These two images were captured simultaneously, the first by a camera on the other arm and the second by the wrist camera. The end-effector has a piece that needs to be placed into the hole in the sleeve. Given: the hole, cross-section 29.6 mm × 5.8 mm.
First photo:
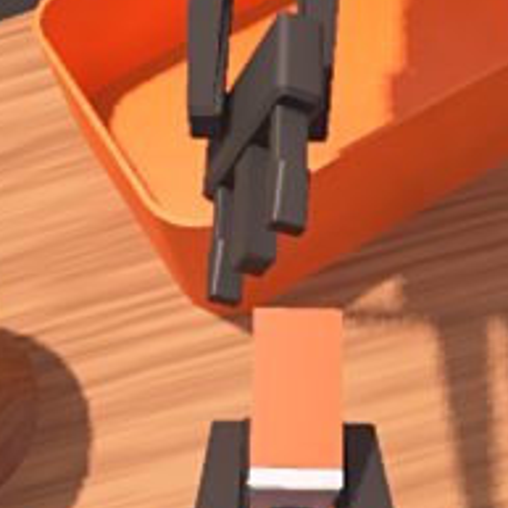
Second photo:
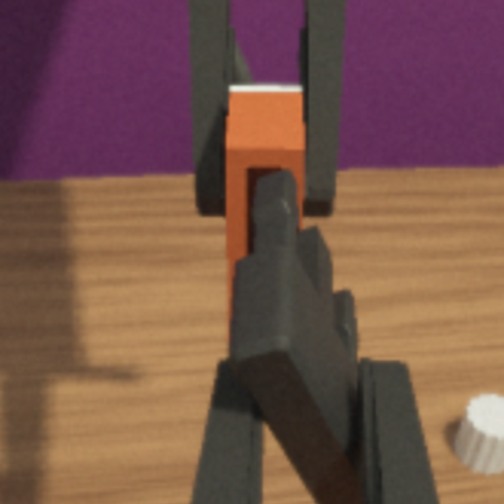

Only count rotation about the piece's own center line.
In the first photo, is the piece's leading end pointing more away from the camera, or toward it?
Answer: Toward

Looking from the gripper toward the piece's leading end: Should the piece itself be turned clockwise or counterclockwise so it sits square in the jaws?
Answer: Clockwise

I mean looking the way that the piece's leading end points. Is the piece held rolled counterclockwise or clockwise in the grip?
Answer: Counterclockwise

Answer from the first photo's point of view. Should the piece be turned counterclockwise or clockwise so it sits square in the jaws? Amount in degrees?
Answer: Counterclockwise, 23°

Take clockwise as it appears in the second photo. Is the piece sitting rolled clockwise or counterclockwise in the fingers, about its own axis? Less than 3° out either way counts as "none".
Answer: Counterclockwise
